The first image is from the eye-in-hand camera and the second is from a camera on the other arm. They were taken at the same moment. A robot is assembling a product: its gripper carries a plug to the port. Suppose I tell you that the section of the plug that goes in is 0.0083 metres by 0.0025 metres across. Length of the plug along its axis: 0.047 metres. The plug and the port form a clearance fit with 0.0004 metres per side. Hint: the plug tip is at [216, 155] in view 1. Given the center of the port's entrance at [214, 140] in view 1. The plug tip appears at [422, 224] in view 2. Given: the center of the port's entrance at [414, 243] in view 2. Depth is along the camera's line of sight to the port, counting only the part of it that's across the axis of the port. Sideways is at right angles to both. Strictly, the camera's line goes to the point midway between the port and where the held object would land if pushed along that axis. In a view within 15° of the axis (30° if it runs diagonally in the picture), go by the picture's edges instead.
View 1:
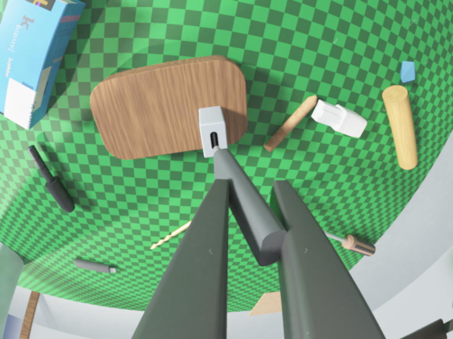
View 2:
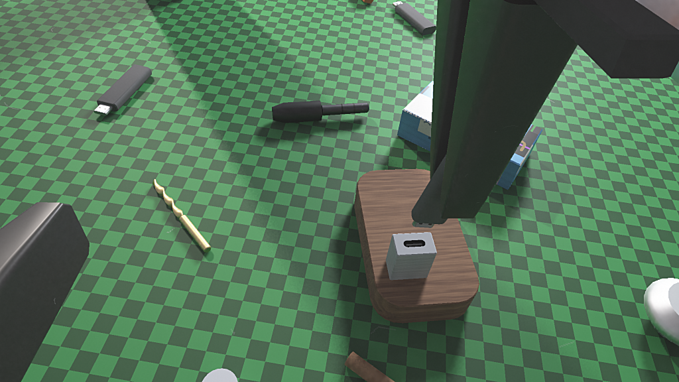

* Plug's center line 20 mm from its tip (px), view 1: [234, 184]
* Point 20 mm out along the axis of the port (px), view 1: [218, 168]
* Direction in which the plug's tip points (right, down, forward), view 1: [-0.31, -0.51, 0.80]
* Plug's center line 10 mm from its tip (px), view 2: [430, 212]
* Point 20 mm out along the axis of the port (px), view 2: [424, 212]
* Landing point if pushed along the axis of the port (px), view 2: [416, 243]
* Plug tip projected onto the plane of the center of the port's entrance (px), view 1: [214, 139]
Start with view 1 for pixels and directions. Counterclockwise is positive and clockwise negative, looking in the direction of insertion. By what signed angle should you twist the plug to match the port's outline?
+5°
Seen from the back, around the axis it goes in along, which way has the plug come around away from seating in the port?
Clockwise
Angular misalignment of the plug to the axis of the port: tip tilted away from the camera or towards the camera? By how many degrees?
3° away
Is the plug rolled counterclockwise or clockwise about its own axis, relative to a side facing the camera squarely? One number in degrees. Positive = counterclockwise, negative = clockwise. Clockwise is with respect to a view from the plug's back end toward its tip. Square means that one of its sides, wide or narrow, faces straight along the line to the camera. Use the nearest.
-25
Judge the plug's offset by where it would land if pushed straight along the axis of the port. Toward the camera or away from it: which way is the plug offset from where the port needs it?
Toward
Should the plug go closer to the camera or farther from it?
Farther
